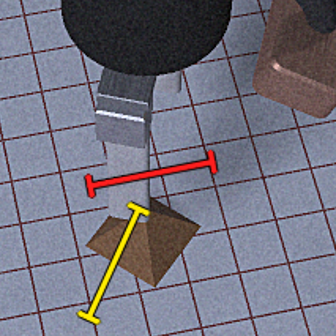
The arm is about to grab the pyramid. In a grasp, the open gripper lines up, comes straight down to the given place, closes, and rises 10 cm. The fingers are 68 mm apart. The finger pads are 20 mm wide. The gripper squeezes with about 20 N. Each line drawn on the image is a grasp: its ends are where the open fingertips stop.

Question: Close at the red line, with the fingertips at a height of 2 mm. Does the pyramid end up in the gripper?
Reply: No
